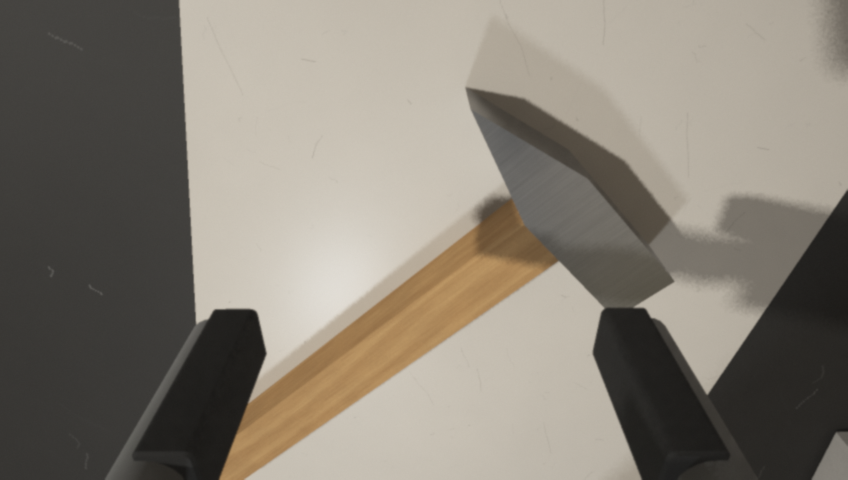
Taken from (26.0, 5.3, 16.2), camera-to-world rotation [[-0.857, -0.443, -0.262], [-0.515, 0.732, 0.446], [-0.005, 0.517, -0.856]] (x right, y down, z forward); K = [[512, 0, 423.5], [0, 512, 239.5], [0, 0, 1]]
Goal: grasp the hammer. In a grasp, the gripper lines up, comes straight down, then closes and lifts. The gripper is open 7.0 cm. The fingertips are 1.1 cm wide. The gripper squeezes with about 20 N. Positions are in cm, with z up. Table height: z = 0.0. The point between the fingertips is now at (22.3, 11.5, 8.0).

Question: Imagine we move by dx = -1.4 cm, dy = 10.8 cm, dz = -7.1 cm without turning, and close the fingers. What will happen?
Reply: It swings in the fingers, since they grip too far from its center of mass.
